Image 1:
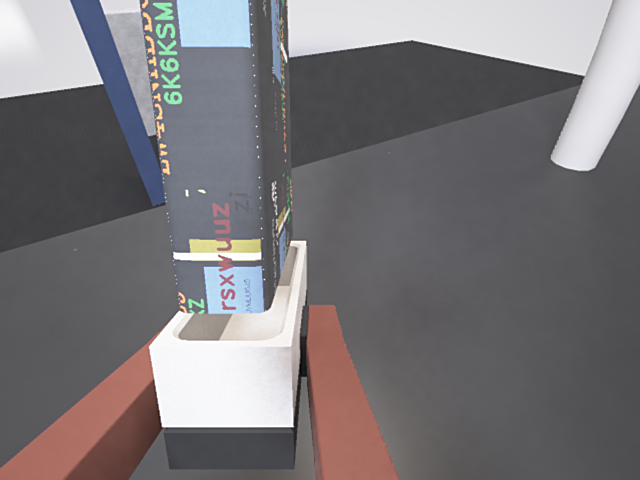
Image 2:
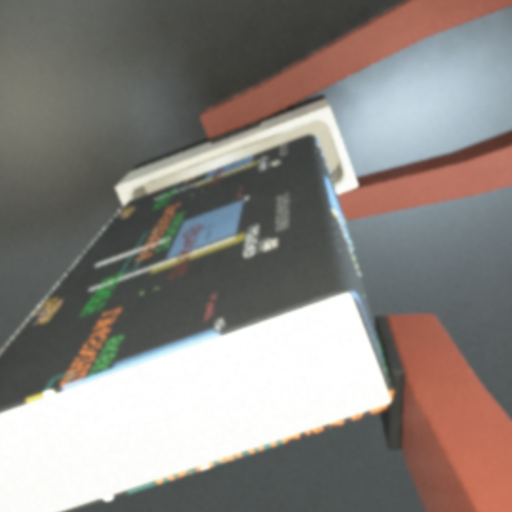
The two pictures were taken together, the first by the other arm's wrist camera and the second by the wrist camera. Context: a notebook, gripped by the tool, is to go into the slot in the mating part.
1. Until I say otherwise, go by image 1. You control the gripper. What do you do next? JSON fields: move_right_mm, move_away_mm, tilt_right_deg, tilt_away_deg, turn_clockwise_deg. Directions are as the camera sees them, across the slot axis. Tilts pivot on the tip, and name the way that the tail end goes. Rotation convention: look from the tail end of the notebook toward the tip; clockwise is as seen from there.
{"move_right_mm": 0.7, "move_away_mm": -3.5, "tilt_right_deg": 0, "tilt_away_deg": 0, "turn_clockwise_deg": 0}

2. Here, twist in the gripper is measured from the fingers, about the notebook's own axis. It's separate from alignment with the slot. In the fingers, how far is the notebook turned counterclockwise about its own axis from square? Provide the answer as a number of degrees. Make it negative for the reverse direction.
20
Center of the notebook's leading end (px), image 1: (252, 261)
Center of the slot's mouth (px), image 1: (255, 275)
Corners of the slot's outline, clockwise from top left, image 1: (244, 243), (298, 243), (277, 337), (171, 337)
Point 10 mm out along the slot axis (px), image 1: (253, 246)
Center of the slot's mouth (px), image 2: (236, 186)
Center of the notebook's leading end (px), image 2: (229, 196)
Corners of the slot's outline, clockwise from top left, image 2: (127, 192), (323, 118), (346, 181), (155, 250)
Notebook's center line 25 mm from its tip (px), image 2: (222, 218)
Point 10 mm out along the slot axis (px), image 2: (234, 194)
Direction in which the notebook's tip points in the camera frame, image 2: [-0.02, -0.30, 0.95]
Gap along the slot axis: 3.8 mm
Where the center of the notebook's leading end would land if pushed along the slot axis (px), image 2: (230, 193)
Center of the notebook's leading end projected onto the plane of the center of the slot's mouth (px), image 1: (253, 271)
